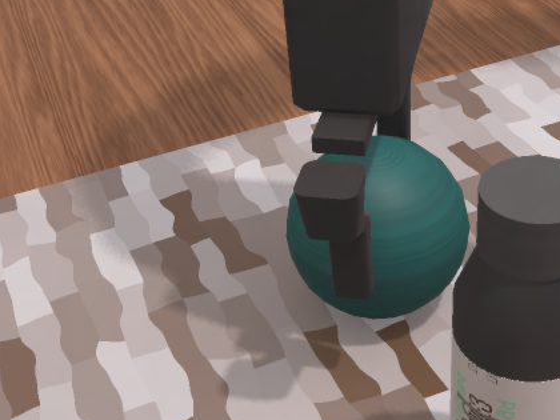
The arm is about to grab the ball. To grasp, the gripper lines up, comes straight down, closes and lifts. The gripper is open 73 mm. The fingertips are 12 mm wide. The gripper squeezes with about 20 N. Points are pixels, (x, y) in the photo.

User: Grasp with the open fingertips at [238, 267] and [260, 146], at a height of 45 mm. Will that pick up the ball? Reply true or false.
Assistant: false
